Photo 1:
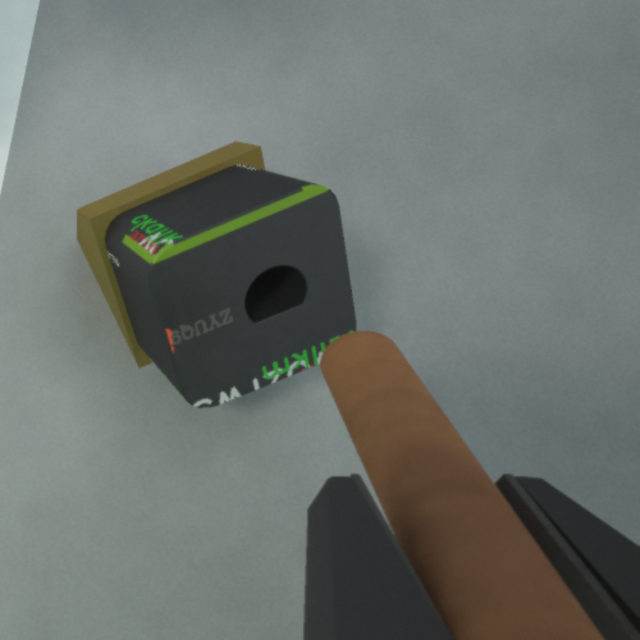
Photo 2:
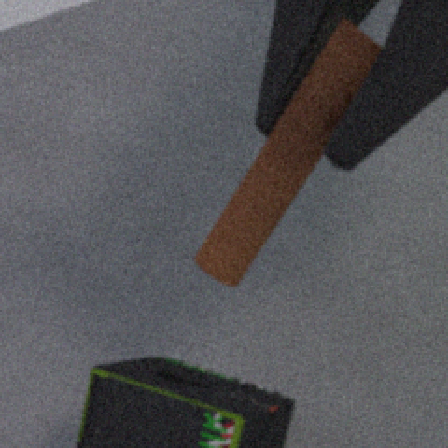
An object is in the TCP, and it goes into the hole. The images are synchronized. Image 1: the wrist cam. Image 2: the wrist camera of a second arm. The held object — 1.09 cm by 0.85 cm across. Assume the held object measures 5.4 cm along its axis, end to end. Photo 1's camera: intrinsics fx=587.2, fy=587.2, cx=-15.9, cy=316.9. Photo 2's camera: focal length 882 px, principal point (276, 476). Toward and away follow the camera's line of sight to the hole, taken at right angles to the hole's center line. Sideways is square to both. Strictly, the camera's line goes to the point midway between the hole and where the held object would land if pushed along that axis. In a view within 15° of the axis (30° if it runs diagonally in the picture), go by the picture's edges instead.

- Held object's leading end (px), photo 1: (359, 361)
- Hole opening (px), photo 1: (276, 296)
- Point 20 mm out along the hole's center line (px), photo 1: (347, 339)
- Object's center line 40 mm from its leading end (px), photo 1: (478, 572)
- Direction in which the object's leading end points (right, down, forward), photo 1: [0.26, -0.45, 0.86]
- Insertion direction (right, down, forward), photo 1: [-0.12, -0.38, 0.92]
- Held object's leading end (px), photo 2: (216, 271)
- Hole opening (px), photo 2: (183, 379)
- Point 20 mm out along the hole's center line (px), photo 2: (203, 289)
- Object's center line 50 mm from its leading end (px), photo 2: (353, 55)
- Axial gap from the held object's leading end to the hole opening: 24 mm
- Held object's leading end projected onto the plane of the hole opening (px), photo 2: (191, 380)
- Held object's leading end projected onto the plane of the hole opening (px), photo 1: (271, 305)

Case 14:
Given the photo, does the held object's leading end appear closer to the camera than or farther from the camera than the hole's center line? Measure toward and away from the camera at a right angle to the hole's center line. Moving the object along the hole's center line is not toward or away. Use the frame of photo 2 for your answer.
Farther

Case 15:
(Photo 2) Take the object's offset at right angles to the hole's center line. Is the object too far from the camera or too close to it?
Too far from the camera, by 1 mm.

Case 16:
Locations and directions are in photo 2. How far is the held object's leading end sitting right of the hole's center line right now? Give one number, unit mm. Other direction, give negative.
2

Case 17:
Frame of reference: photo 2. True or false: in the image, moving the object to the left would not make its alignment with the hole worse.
True

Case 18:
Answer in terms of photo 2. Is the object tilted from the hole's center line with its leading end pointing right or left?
Left

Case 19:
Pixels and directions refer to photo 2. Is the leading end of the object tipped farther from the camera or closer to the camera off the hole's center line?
Farther
